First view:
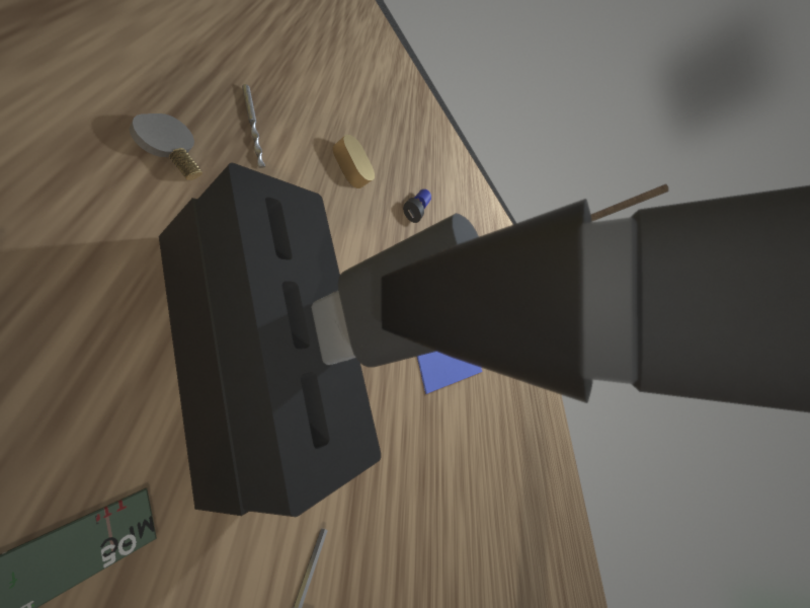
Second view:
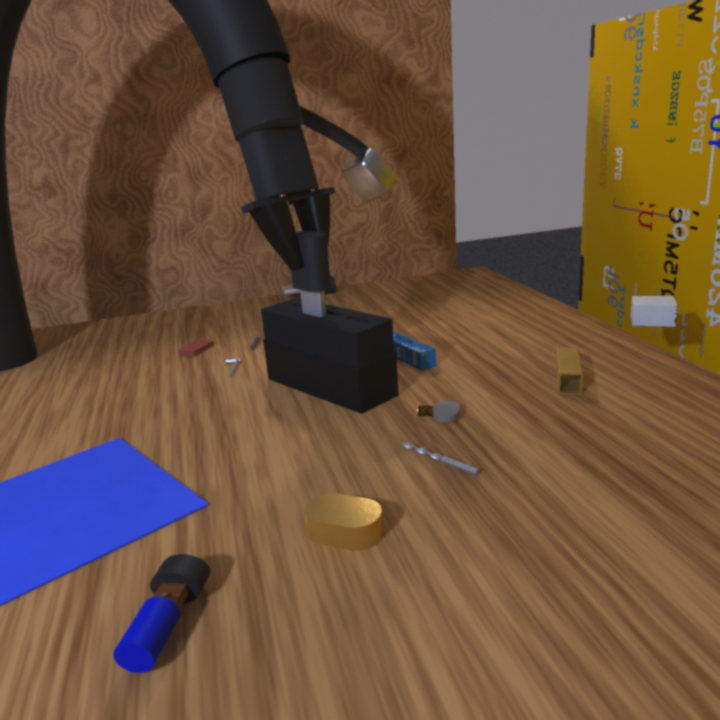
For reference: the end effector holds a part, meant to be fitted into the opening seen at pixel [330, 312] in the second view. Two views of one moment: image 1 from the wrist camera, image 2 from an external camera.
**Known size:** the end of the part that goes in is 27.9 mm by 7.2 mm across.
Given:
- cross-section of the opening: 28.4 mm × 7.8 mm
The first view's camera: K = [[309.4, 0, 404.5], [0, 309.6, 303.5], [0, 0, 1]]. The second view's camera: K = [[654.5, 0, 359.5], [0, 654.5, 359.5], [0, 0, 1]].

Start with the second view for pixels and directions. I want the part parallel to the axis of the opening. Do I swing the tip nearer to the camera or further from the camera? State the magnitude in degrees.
0 degrees
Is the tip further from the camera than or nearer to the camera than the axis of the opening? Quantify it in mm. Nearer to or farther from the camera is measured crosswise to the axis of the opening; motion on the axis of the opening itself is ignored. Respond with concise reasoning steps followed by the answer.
The second view: tip at (314, 314), opening at (330, 312)
The first view: tip at (323, 332), opening at (296, 314)
Let g be the gap along the axis, d the offset away from the second view's camera, and s the offset to the right in the second view
s ≈ -14.6 mm
In the second view it looks -0.1 mm out along the axis: 0.96 g + 0.28 d = -0.1
In the first view it looks 6.5 mm out along the axis: 0.63 g - 0.67 d - 0.4 s = 6.5
Solving: g = 0.1 mm, d = -0.8 mm
Answer: 0.8 mm nearer
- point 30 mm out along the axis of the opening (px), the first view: (347, 290)
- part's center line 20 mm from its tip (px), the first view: (355, 320)
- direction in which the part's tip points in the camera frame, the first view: [-0.79, 0.30, 0.54]
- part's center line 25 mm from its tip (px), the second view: (311, 287)
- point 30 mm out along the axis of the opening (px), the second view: (327, 280)
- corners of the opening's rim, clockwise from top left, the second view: (317, 311), (323, 309), (344, 313), (337, 316)
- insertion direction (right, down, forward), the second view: [0.07, 0.93, 0.36]
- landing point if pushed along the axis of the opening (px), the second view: (314, 314)
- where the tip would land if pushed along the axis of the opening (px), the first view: (323, 333)
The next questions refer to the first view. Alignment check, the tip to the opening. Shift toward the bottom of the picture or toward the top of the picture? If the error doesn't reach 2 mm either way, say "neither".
up
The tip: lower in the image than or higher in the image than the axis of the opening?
lower
